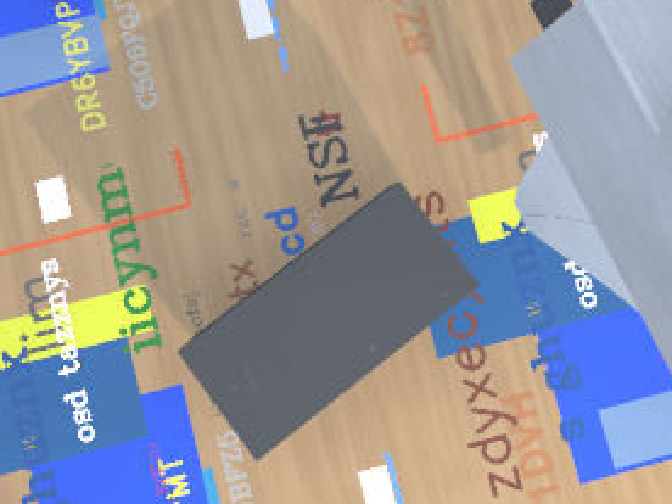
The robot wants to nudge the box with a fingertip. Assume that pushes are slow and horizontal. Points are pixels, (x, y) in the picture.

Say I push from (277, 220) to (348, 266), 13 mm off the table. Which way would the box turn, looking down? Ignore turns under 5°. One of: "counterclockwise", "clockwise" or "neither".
clockwise

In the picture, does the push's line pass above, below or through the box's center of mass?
Above it

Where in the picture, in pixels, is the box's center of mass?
(327, 312)

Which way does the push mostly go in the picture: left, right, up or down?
right
